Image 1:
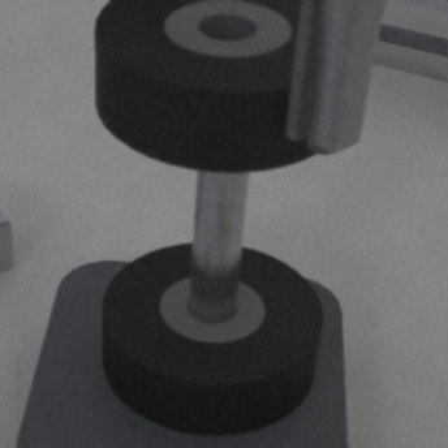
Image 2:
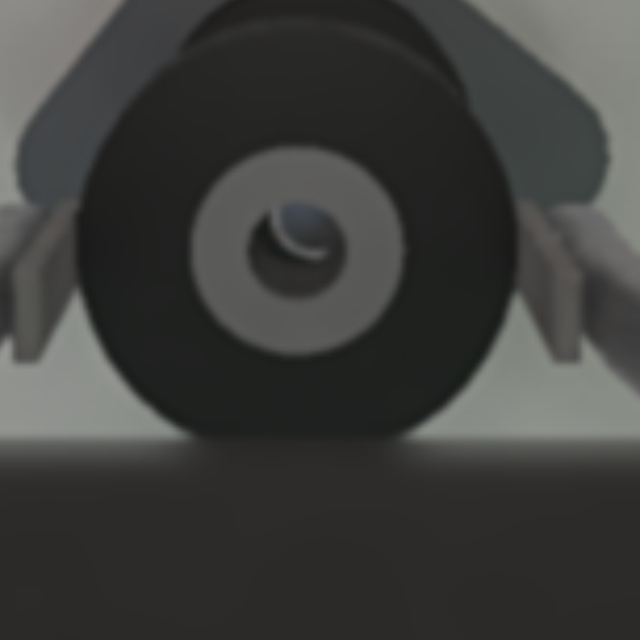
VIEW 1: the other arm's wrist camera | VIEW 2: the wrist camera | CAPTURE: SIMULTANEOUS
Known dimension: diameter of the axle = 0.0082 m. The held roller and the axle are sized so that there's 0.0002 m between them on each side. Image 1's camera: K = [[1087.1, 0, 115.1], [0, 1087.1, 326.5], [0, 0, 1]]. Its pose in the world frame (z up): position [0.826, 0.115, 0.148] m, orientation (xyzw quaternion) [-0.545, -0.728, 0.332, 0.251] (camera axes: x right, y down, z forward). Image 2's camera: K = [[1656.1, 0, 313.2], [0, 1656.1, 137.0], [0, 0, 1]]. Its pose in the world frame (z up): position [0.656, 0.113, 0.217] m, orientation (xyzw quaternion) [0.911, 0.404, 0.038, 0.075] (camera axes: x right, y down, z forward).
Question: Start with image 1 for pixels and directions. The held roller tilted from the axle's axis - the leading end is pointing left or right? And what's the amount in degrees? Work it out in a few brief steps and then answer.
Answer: Leading end at [221, 106]
10 mm back along its center line: [226, 45]
If it were straight, that would be at [226, 45]
The difference has a component of 0.0 px left
At about 6.89 px/mm, that's 0.0 / 6.89 = 0.0 mm
Its rear end leans asin(0.0 / 10) = 0° that way
Answer: 0°
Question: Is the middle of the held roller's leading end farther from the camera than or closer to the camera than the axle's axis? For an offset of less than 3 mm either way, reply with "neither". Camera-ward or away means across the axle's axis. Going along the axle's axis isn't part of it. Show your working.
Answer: Image 1: leading end at [221, 106], axle at [227, 120]
Image 2: leading end at [297, 219], axle at [314, 216]
Let g be the gap along the axis, d the offset away from image 1's camera, and s the offset to the right in image 1
s ≈ -1.0 mm
In image 1 it looks 1.9 mm out along the axis: 0.87 g + 0.5 d = 1.9
In image 2 it looks 0.2 mm out along the axis: 0.21 g - 0.64 d - 0.74 s = 0.2
Solving: g = 1.4 mm, d = 1.3 mm
Answer: neither
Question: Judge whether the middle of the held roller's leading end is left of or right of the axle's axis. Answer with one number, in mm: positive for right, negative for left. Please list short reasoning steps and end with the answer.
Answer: Leading end at [221, 106], axle at [227, 120]
Gap along the axis ≈ 1.5 mm
Pushed straight on, it lands at [221, 115]
Its miss has a component of 6.6 px left
Scale that way ≈ 6.6 px/mm
Offset = 6.6 / 6.6 = 1.0 mm
Answer: -1.0
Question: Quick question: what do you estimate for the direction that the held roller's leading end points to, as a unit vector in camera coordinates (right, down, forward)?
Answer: [0.00, 0.76, 0.65]
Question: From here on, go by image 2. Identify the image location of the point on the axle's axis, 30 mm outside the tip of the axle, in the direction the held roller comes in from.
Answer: [318, 299]
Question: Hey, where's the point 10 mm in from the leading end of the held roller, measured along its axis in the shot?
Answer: [297, 243]
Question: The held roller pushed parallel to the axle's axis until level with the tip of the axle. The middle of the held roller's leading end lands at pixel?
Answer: [297, 216]
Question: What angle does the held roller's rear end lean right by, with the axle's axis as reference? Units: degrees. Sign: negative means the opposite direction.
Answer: 0
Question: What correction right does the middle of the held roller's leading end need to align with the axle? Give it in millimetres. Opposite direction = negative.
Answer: 1.6
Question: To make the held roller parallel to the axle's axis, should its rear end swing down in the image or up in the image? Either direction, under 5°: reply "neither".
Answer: neither
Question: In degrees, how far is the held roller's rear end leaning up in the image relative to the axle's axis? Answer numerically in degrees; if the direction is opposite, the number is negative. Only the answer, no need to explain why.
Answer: 0
